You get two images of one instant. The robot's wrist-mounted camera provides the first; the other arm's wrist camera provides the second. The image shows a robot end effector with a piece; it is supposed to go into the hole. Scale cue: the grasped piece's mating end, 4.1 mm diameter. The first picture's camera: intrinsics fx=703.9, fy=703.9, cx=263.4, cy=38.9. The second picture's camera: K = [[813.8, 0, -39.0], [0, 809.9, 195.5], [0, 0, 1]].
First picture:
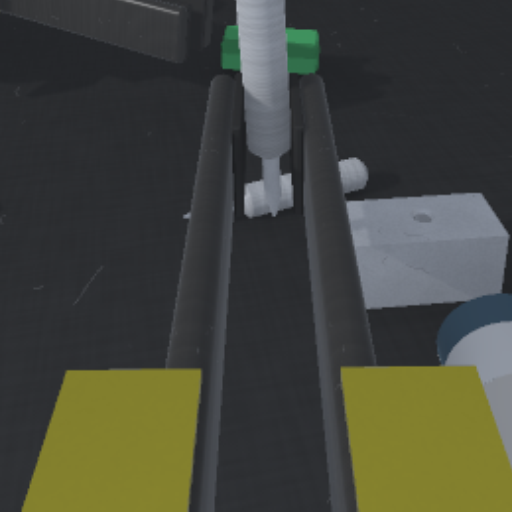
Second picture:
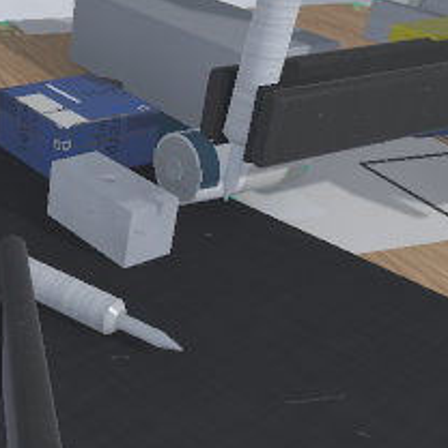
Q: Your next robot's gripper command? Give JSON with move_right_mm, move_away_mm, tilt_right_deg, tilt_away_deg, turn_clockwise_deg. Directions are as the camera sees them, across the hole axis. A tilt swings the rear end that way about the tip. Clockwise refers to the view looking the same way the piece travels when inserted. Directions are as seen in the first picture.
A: {"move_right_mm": 37.5, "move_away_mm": 17.0, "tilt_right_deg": 2, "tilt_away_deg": 2, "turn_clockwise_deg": 0}
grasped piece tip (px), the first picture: (274, 216)
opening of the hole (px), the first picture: (422, 215)
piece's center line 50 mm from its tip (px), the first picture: (262, 28)
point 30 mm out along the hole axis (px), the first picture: (430, 115)
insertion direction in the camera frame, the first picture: [0.01, 0.93, 0.37]
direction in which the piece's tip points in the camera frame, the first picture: [0.06, 0.92, 0.40]
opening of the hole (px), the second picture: (108, 178)
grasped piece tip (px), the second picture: (225, 200)
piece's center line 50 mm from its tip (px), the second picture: (270, 30)
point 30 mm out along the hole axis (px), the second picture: (119, 90)
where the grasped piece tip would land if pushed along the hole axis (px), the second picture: (219, 226)
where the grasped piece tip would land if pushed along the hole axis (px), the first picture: (274, 245)

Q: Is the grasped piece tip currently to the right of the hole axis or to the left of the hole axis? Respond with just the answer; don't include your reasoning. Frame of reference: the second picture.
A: right

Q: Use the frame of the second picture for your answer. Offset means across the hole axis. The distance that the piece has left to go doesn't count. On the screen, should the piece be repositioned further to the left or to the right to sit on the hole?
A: It should be repositioned further to the left.
